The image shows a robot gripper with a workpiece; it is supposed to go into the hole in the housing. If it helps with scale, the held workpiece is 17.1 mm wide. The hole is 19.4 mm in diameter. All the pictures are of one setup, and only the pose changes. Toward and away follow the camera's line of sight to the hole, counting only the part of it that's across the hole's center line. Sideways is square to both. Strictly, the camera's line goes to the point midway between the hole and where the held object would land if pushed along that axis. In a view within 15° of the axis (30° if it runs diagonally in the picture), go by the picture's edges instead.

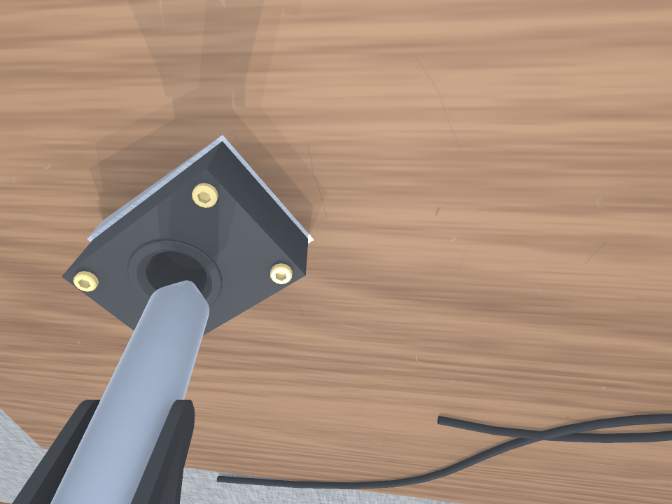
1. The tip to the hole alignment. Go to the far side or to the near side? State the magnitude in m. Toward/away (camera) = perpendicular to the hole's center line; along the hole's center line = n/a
far side, 0.0027 m

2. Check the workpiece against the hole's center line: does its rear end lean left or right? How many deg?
right, 1°

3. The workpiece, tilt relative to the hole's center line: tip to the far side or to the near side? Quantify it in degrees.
far side, 1°
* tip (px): [187, 286]
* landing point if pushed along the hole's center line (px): [190, 279]

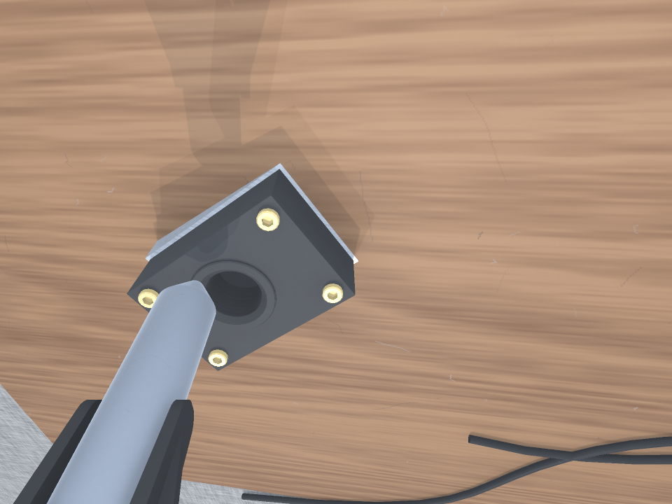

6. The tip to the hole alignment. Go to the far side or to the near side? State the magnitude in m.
far side, 0.0056 m

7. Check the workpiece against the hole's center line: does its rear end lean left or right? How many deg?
right, 1°

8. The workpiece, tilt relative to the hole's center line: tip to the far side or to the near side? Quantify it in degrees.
near side, 2°
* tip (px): [195, 286]
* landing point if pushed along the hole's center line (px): [202, 273]

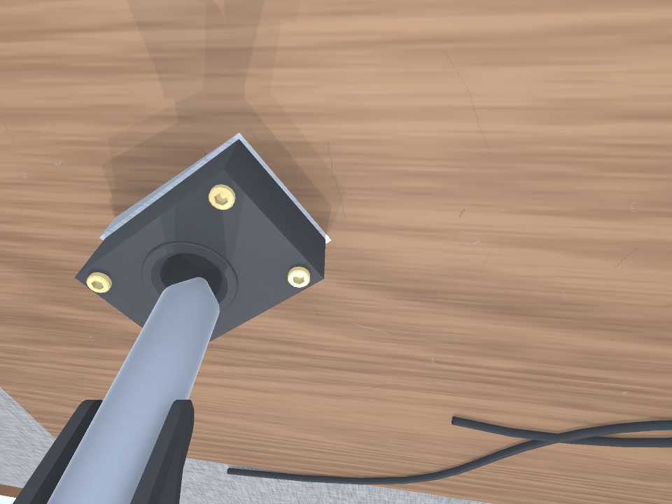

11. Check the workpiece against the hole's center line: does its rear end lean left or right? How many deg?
left, 2°

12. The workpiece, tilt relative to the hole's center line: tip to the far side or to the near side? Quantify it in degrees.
near side, 1°
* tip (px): [200, 283]
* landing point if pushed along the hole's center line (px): [200, 282]

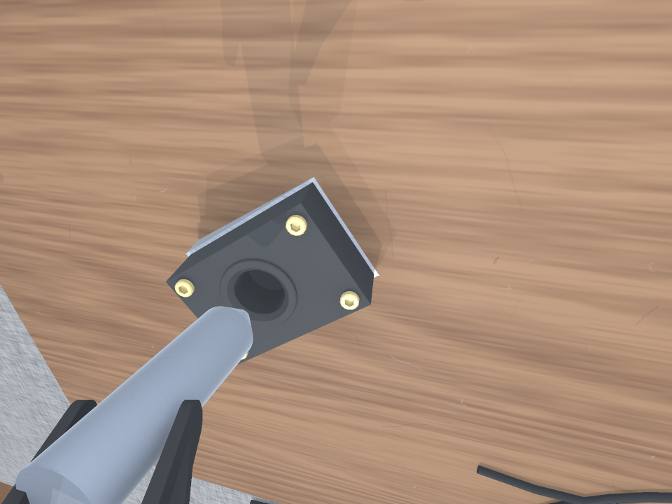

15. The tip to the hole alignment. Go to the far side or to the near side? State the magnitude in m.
far side, 0.0061 m

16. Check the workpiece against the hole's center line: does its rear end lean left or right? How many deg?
left, 10°

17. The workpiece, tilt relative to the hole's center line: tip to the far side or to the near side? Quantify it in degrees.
far side, 2°
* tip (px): [242, 316]
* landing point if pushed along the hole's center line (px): [261, 281]
